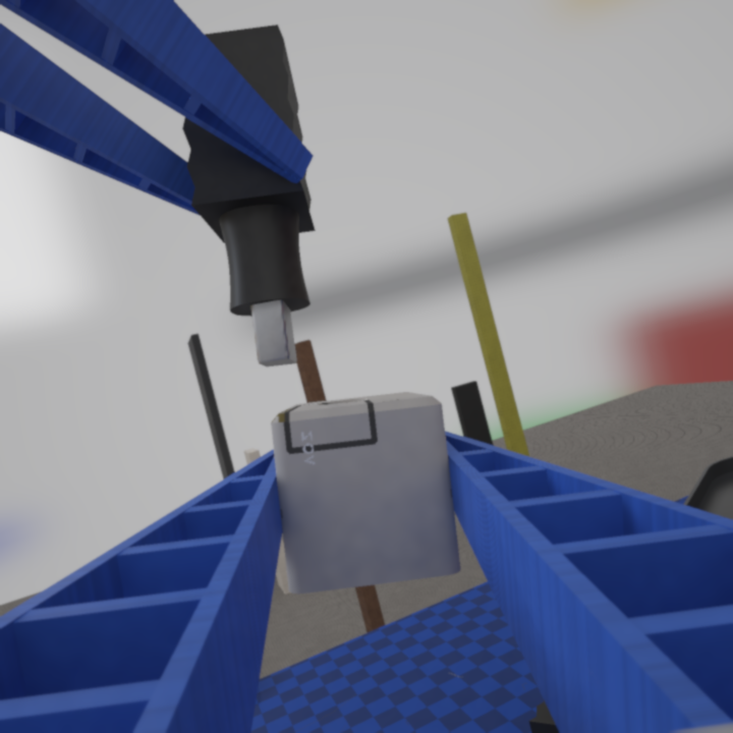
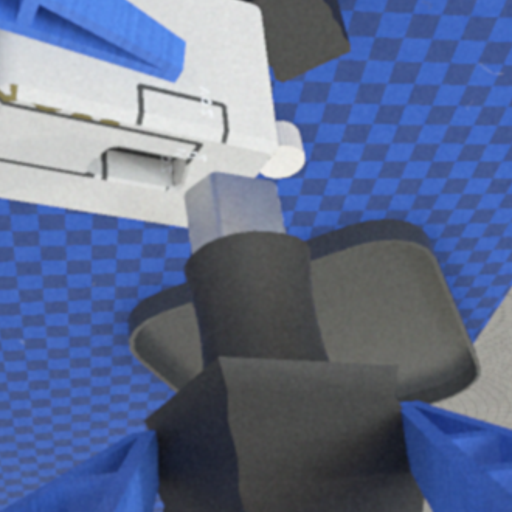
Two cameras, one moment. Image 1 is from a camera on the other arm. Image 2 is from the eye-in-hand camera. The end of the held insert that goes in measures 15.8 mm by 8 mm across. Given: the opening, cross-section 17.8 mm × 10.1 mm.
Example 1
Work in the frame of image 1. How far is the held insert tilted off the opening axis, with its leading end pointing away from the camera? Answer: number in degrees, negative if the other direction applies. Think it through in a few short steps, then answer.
If it were straight, the held insert would be seen about 92° from end-on
It's seen about 96° from end-on
Its rear end leans 96 - 92 = 4° further from the camera, so its leading end points nearer to the camera
Answer: -4
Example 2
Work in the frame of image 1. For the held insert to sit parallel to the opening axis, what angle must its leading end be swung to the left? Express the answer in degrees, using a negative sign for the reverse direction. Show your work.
Leading end at [277, 363]
50 mm back along its center line: [253, 167]
If it were straight, that would be at [256, 163]
The difference has a component of 3.9 px to the left
At about 4.03 px/mm, that's 3.9 / 4.03 = 1.0 mm
Its rear end leans asin(1.0 / 50) = 1° that way, so its leading end points to the right
Answer: 1
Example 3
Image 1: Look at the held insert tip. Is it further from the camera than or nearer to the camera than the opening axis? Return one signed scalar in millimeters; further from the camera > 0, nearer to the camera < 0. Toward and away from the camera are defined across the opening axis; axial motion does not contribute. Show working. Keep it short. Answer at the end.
Image 1: leading end at [277, 363], opening at [343, 401]
Image 2: leading end at [234, 188], opening at [141, 169]
Let g be the gap along the axis, d the offset away from image 1's camera, and s the offset to the right in image 1
s ≈ -14.4 mm
In image 1 it looks 11.2 mm out along the axis: 1.0 g + 0.03 d = 11.2
In image 2 it looks 15.2 mm across the axis (right is positive): 0.94 d - 0.33 s = 15.2
Solving: g = 10.9 mm, d = 11.1 mm
Answer: 11.1
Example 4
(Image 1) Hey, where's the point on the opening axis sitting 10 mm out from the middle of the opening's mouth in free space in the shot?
[338, 358]
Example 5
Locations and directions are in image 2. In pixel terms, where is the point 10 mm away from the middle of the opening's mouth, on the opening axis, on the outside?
[143, 217]
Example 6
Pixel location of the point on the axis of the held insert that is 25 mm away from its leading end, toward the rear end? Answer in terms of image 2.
[257, 324]
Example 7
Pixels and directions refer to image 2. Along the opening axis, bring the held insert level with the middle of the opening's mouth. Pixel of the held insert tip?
[228, 134]
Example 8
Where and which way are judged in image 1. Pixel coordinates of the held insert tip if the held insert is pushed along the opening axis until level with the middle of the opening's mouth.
[282, 406]
